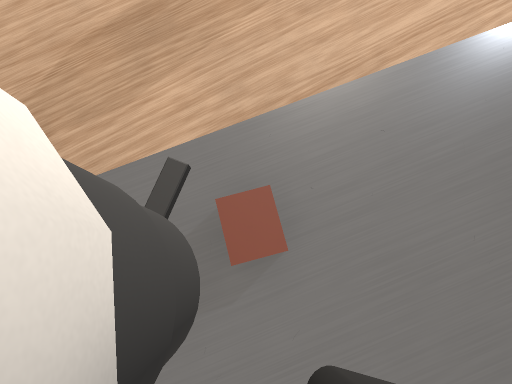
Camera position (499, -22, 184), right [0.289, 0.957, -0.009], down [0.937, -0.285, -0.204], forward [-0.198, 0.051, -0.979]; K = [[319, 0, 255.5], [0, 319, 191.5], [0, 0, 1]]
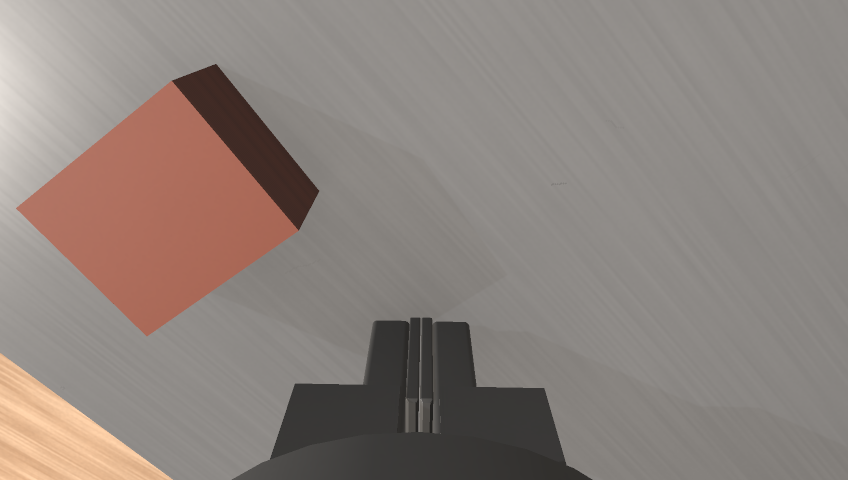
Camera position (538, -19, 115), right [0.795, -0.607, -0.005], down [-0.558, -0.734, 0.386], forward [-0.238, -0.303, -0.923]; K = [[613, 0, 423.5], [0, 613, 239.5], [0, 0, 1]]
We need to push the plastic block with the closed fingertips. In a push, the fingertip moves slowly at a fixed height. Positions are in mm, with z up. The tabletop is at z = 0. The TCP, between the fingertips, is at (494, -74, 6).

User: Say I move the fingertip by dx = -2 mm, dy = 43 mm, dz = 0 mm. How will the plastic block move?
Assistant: It slides, and turns counterclockwise by about 25° (seen from above).

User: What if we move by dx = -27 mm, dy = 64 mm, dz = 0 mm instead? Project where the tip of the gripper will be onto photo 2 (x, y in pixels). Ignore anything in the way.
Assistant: (98, 189)

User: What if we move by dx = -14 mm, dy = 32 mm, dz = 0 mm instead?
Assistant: (265, 277)
